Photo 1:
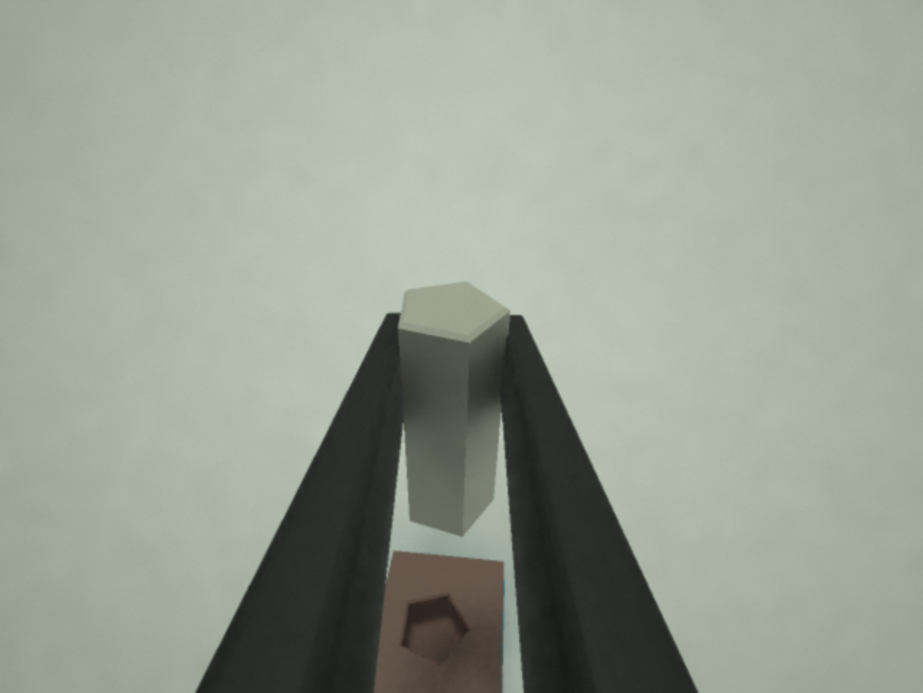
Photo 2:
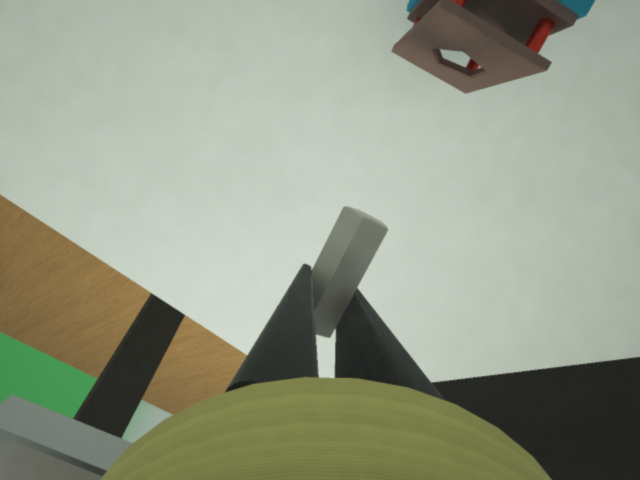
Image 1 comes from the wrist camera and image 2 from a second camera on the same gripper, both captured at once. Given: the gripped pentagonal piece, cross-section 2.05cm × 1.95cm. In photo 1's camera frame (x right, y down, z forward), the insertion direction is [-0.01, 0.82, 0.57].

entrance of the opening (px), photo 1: (433, 625)
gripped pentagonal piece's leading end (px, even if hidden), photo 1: (448, 501)
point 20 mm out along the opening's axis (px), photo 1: (432, 591)
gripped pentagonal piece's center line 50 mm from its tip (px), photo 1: (450, 325)
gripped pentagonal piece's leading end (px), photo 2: (367, 216)
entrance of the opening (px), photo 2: (457, 63)
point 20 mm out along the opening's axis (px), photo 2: (431, 113)
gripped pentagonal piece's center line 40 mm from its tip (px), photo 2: (325, 297)
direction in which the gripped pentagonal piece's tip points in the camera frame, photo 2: [0.43, -0.88, -0.21]
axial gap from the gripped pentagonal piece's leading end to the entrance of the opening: 6.73 cm
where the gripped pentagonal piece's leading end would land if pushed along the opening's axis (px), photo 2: (451, 55)
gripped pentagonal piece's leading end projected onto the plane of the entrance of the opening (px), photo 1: (446, 639)
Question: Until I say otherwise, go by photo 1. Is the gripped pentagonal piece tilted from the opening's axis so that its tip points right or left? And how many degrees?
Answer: 0°
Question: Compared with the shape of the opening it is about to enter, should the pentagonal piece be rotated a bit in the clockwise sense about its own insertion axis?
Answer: Yes
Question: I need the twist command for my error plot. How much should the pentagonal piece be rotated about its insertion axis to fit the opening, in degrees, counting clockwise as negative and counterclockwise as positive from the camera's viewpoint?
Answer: -5°
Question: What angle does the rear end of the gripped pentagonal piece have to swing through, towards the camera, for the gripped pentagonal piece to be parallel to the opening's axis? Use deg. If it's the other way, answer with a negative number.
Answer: 0
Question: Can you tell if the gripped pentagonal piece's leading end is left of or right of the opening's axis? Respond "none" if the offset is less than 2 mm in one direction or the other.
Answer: right
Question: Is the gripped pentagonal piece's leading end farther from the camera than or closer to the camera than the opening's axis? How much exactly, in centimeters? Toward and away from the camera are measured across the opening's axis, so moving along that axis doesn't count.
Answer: closer, 0.44 cm
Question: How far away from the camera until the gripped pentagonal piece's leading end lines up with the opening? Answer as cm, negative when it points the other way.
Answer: +0.44
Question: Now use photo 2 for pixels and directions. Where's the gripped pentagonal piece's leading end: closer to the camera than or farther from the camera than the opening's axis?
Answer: closer
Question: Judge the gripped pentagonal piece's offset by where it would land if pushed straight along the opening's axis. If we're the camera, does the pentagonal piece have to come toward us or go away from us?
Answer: away from us
